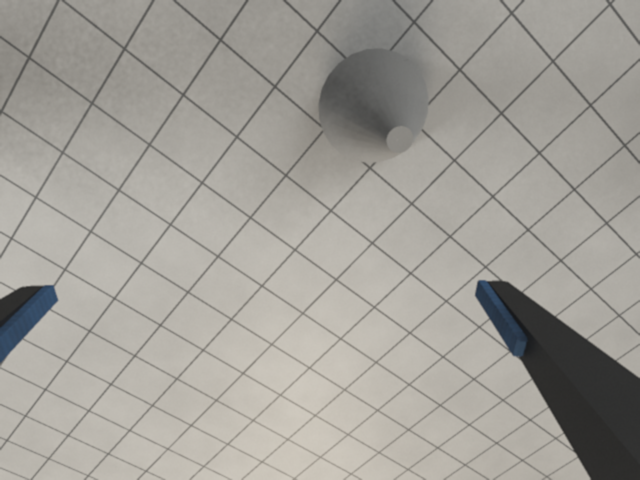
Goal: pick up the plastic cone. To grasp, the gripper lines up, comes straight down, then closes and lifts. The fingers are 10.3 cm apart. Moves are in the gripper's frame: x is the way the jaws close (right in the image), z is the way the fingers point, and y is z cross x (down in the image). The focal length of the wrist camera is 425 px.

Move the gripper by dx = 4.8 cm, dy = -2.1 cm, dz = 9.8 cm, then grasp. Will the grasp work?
Yes

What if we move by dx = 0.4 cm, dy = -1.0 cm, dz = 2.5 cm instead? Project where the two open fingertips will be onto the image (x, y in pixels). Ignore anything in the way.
(106, 215) and (462, 213)

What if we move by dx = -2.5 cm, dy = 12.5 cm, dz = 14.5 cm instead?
(181, 330) and (333, 328)

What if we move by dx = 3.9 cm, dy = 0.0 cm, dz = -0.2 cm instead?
(216, 295) and (634, 290)

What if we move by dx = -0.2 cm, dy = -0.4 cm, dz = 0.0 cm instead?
(42, 277) and (468, 273)

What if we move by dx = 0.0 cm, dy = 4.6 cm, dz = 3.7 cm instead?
(143, 342) and (420, 338)

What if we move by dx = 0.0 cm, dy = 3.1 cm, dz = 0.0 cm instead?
(87, 387) and (457, 380)

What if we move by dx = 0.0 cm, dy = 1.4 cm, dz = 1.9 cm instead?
(103, 296) and (445, 292)
